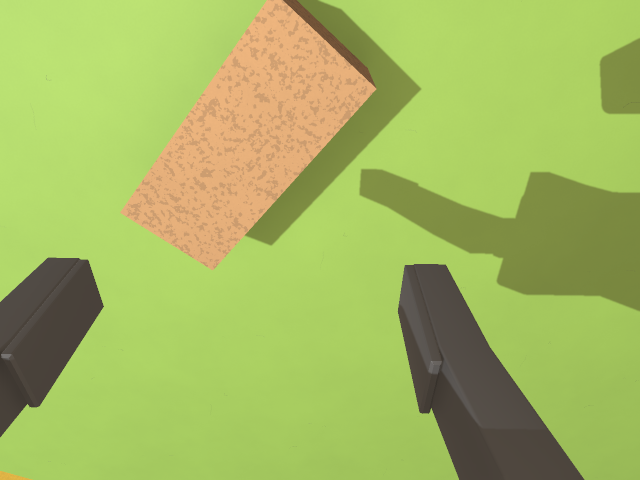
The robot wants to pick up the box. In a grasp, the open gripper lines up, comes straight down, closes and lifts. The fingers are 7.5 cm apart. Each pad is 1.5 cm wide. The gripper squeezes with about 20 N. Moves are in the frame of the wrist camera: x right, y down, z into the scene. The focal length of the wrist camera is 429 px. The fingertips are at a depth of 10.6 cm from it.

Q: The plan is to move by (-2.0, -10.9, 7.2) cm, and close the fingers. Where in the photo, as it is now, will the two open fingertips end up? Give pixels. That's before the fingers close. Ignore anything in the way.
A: (138, 2) and (319, 6)

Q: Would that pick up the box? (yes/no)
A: no

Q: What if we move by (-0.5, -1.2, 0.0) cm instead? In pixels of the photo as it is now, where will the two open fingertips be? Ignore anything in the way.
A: (75, 233) and (379, 239)

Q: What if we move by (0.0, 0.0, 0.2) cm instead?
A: (101, 282) and (399, 287)
